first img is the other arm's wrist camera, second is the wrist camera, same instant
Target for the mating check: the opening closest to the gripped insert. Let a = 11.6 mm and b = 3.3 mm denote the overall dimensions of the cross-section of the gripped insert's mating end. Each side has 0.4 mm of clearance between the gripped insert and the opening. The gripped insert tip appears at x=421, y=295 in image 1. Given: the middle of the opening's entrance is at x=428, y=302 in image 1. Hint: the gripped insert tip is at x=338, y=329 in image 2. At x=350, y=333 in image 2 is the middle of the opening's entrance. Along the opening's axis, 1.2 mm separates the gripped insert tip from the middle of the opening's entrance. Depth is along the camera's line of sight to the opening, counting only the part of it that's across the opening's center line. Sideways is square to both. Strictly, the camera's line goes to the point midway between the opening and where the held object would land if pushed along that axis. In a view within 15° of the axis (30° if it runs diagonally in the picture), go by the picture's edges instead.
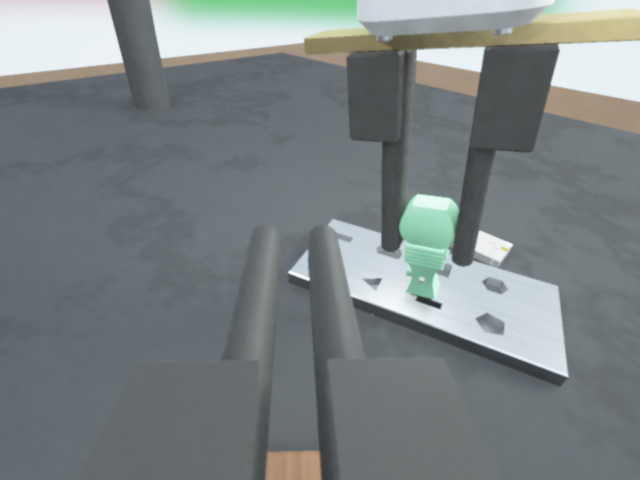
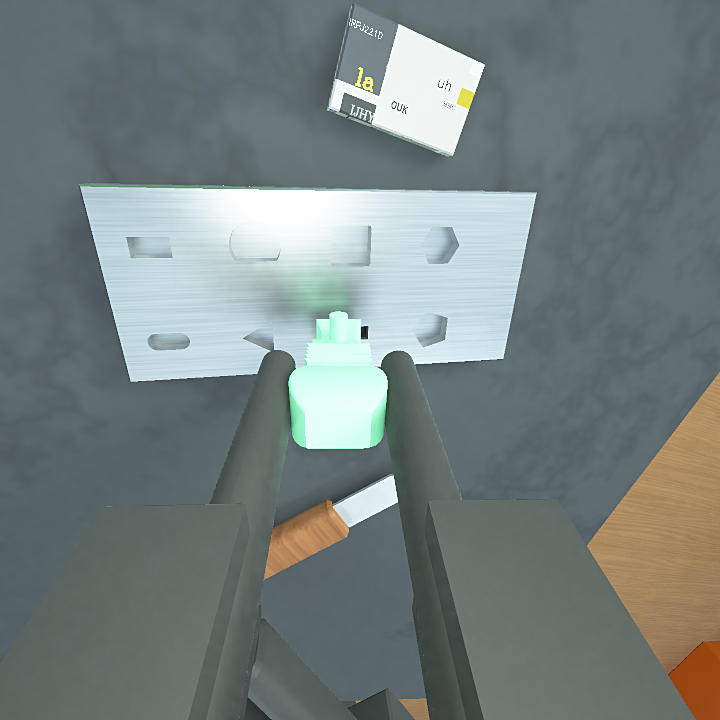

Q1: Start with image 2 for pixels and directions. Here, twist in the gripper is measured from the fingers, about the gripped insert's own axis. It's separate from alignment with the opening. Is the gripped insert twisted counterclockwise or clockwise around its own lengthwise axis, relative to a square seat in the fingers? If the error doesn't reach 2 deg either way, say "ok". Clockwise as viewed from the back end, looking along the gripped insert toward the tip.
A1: ok
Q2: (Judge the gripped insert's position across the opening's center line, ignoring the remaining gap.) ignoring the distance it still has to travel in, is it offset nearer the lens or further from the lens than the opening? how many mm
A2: nearer the lens, 3.6 mm
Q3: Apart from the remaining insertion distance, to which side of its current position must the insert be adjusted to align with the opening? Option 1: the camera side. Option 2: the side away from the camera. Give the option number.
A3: 2
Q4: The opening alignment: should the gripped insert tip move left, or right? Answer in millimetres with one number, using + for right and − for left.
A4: 3.4
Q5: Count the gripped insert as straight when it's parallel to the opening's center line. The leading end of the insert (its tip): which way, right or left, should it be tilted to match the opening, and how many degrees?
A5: Left, 8°
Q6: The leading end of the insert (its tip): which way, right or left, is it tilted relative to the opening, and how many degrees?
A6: Right, 8°
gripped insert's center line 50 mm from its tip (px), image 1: x=429, y=218
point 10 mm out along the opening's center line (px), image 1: x=433, y=289
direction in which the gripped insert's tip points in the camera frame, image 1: [0.10, 0.82, 0.57]
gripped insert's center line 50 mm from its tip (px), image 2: x=338, y=408
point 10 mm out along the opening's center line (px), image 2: x=354, y=344
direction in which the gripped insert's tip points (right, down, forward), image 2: [-0.05, -0.47, 0.88]
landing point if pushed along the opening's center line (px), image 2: x=338, y=328
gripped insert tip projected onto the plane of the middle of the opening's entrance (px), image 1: x=421, y=296
